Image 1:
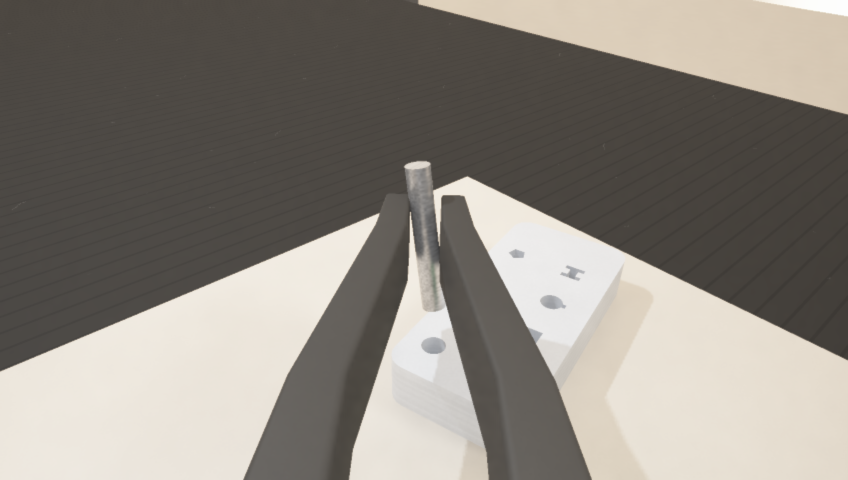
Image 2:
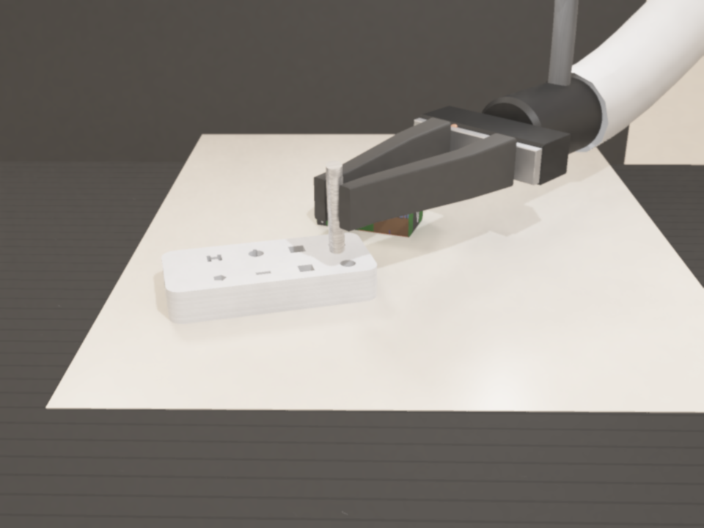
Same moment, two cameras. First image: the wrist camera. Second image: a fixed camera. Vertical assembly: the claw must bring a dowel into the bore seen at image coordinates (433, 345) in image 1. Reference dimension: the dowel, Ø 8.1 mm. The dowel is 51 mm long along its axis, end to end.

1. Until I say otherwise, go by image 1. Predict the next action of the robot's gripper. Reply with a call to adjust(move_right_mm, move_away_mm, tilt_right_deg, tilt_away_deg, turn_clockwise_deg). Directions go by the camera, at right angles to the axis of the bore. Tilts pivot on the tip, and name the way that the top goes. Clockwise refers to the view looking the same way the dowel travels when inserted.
adjust(0.4, -8.0, 8, -9, 0)
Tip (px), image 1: (433, 306)
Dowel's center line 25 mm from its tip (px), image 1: (426, 240)
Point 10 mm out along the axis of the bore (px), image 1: (434, 323)
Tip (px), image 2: (337, 249)
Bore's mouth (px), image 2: (347, 263)
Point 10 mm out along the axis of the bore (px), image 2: (347, 246)
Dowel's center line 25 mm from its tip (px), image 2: (335, 209)
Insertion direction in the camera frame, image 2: [0.00, 0.90, 0.43]
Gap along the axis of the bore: 1.1 cm
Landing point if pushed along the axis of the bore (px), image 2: (337, 268)
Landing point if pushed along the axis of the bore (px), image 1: (433, 329)
